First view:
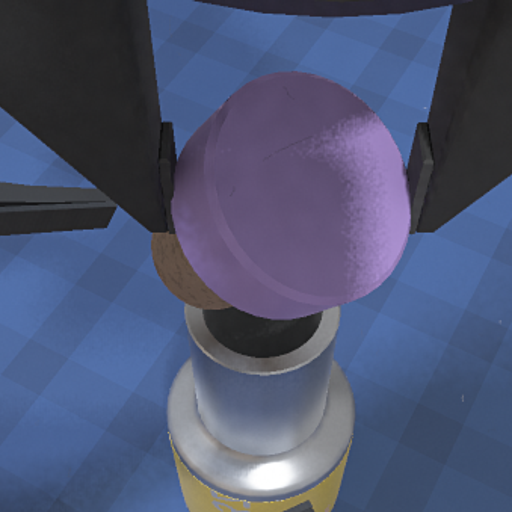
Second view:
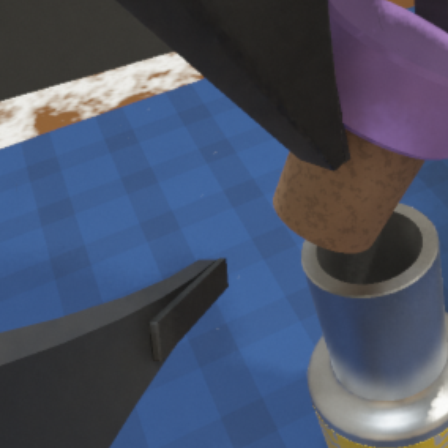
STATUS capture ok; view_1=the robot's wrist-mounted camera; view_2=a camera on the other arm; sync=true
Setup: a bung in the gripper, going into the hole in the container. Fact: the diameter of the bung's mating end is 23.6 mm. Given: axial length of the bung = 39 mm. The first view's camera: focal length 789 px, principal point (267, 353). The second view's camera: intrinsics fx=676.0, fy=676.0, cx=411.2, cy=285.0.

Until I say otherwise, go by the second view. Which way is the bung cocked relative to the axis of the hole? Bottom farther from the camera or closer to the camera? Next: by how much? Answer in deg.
6 degrees closer
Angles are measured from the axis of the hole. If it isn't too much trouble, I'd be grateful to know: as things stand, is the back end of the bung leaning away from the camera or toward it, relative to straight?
Away
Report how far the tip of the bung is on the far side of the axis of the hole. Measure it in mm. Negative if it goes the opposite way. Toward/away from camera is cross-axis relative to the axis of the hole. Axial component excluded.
-6.3
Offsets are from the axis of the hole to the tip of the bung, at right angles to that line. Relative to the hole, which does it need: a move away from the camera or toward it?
away
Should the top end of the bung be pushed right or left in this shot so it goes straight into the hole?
Left.
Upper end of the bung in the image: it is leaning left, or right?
right
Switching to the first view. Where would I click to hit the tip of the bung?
(207, 251)
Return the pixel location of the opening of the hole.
(262, 305)
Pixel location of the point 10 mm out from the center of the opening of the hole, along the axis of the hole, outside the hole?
(263, 275)
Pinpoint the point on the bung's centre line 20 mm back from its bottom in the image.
(257, 221)
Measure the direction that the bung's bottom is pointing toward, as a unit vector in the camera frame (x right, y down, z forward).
[-0.45, 0.12, 0.88]
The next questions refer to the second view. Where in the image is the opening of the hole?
(369, 244)
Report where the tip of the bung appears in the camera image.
(324, 217)
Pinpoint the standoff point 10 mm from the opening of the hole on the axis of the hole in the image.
(362, 210)
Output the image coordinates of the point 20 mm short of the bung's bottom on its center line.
(366, 131)
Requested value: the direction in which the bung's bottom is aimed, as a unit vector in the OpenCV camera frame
[-0.45, 0.73, 0.51]
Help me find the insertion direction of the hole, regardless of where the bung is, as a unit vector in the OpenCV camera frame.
[0.09, 0.67, 0.73]
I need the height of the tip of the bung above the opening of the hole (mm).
15.6
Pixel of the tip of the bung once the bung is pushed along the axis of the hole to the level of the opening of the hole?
(338, 272)
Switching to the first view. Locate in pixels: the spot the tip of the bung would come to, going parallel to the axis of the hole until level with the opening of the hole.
(212, 299)
